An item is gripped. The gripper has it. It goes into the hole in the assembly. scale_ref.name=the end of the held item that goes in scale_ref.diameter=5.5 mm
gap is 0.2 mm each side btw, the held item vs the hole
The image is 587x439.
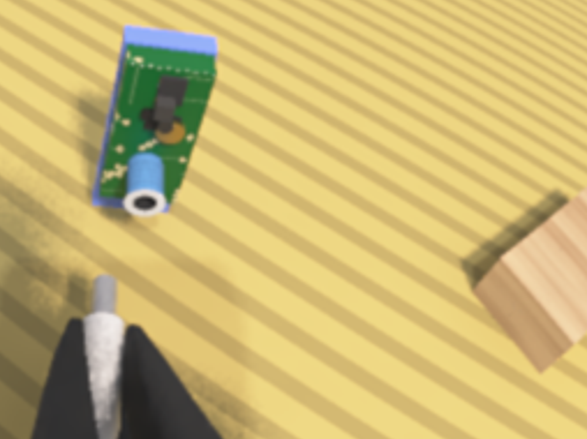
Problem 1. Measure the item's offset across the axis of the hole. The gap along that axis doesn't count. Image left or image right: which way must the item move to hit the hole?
Image right

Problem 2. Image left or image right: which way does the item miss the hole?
Image left

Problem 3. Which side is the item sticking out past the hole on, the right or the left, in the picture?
left
